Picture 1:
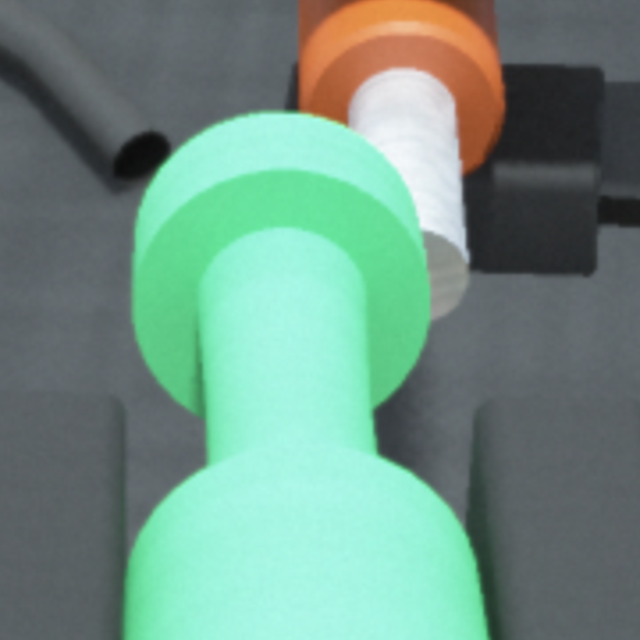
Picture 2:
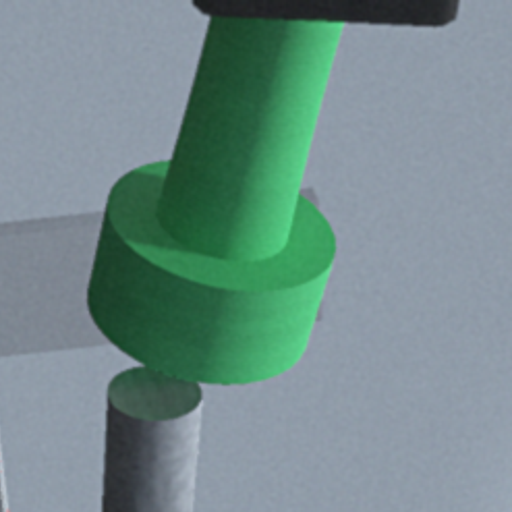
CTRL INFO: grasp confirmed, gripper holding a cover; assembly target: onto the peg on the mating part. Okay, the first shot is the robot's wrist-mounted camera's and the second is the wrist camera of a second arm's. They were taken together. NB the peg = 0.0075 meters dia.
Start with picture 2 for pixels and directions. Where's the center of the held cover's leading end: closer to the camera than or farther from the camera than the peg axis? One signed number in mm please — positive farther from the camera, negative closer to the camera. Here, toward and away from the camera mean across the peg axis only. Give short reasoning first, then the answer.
Picture 2: leading end at (196, 317), peg at (154, 392)
Picture 1: leading end at (277, 244), peg at (410, 276)
Let g be the gap along the axis, d the offset away from picture 2's camera, and s the offset to the right in picture 2
s ≈ 2.9 mm
In picture 2 it looks 6.3 mm out along the axis: 0.81 g + 0.58 d - 0.01 s = 6.3
In picture 1 it looks -8.4 mm across the axis (right is positive): -0.99 d + 0.14 s = -8.4
Solving: g = 1.4 mm, d = 8.9 mm
Final answer: 8.9
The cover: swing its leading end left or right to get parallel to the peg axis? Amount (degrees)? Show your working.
Leading end at (196, 317)
20 mm back along its center line: (254, 100)
If it were straight, that would be at (215, 92)
The difference has a component of 40.1 px right
At about 13.42 px/mm, that's 40.1 / 13.42 = 3.0 mm
Its rear end leans asin(3.0 / 20) = 9° that way, so its leading end points left
Final answer: 9° right
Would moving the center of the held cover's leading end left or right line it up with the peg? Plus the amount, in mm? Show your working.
Leading end at (196, 317), peg at (154, 392)
Gap along the axis ≈ 1.5 mm
Pushed straight on, it lands at (195, 332)
Its miss has a component of 35.9 px right
Scale that way ≈ 12.48 px/mm
Offset = 35.9 / 12.48 = 2.9 mm
Final answer: 2.9 mm left
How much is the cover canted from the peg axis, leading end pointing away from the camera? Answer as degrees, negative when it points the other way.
1
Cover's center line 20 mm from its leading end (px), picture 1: (286, 386)
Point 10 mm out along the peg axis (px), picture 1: (415, 365)
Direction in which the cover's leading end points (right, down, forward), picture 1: [0.01, -0.46, 0.89]
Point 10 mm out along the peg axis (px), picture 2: (162, 284)
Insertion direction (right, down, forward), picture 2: [-0.02, 0.77, 0.64]
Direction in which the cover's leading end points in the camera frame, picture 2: [-0.17, 0.74, 0.65]
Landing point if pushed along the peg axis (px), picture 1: (277, 231)
